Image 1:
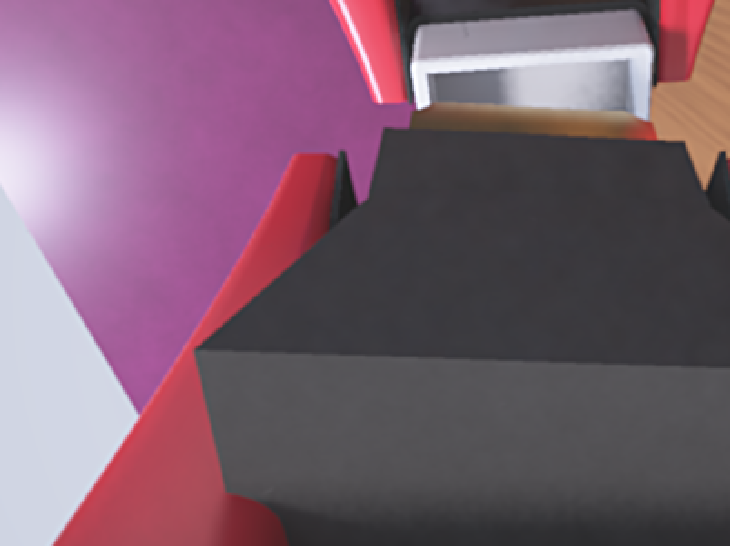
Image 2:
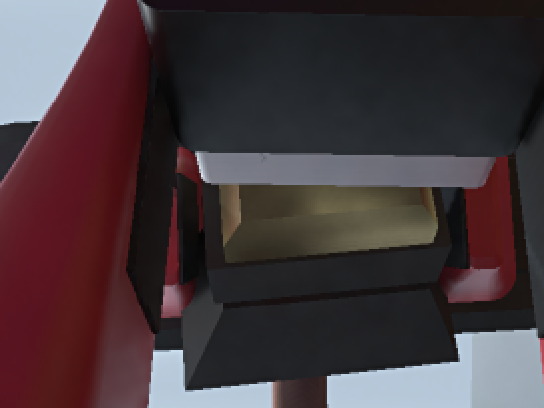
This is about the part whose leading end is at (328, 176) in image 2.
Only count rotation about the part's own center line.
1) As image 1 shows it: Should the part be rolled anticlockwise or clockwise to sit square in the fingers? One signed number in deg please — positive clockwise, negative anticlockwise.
-3
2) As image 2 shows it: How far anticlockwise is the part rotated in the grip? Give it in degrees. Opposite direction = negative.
3
